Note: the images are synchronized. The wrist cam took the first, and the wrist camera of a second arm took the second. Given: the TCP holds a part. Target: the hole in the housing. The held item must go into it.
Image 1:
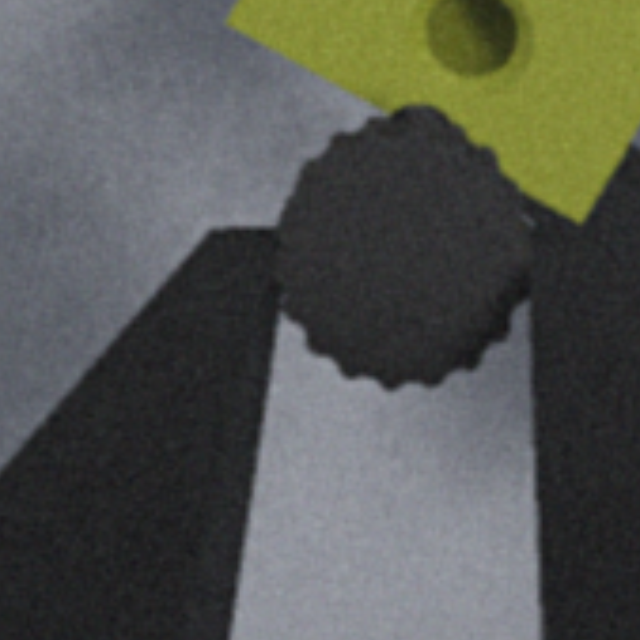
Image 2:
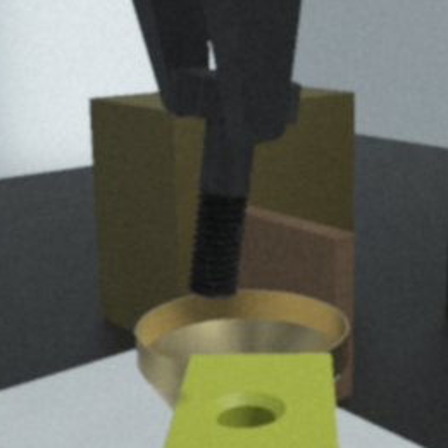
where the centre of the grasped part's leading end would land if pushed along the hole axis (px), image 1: (435, 69)
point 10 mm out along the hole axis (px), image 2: (243, 330)
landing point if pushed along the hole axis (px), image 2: (217, 405)
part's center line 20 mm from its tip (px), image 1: (405, 233)
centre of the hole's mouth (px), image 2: (245, 409)
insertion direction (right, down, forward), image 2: [0.02, 0.97, 0.25]
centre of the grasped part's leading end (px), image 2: (212, 291)
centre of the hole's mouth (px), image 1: (470, 37)
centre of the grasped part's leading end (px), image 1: (418, 144)
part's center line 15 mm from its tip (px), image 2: (226, 165)
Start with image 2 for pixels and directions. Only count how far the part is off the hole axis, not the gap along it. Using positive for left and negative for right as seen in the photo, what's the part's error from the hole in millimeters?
+3.4 mm
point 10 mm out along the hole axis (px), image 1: (461, 85)
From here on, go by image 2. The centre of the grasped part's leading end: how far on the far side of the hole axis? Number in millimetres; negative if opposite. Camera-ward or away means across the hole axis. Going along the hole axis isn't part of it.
1.4
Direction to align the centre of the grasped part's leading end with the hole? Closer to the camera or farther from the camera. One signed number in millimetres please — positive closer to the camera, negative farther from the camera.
1.4
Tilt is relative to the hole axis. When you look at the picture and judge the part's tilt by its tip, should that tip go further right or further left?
The tip should go further right.
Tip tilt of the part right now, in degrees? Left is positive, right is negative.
+8°
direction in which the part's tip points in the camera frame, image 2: [-0.13, 0.97, 0.23]
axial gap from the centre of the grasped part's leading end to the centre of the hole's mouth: 14.5 mm
